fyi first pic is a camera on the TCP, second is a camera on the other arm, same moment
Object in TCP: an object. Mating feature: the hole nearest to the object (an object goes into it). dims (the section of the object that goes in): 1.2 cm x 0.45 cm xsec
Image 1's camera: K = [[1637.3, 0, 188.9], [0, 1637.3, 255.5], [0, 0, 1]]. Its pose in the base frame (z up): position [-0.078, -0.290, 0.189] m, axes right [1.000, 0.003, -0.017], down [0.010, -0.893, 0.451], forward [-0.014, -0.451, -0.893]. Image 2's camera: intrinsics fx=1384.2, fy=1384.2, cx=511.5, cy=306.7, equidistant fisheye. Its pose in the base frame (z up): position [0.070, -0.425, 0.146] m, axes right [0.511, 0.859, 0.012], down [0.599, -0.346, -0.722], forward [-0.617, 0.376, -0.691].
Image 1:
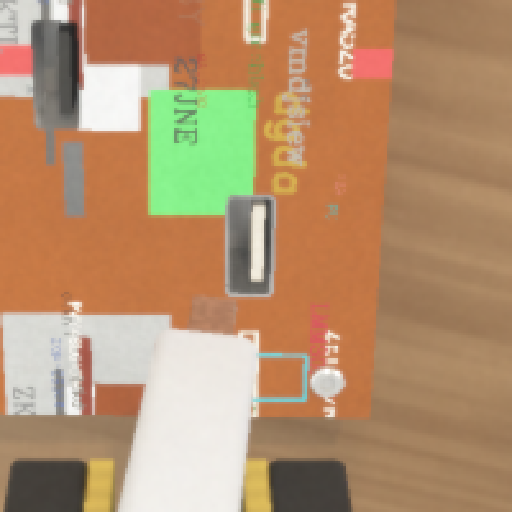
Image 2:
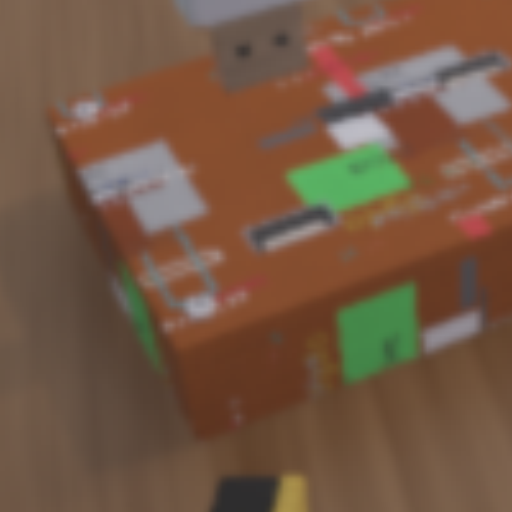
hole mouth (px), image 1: (250, 246)
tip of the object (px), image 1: (210, 346)
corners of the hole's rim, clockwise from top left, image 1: (229, 197), (272, 198), (270, 293), (228, 293)
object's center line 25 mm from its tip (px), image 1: (187, 491)
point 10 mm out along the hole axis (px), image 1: (251, 286)
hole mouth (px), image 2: (291, 226)
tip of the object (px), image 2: (264, 75)
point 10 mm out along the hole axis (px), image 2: (285, 171)
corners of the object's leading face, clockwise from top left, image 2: (217, 81), (300, 55), (311, 69), (226, 95)
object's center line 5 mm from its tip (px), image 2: (258, 43)
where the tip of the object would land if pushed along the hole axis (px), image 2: (280, 209)
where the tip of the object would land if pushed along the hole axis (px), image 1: (211, 245)
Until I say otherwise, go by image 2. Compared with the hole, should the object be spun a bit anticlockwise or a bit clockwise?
anticlockwise
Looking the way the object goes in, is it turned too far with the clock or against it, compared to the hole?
With it
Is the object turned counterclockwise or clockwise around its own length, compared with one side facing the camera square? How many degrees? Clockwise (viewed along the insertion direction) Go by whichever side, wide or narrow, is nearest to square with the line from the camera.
counterclockwise, 13 degrees
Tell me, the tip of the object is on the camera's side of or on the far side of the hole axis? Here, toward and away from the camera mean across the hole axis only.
far side
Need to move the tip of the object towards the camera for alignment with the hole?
yes
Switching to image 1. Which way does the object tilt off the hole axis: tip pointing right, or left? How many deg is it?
right, 5 degrees
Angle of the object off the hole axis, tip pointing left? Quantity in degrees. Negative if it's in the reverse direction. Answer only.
-5
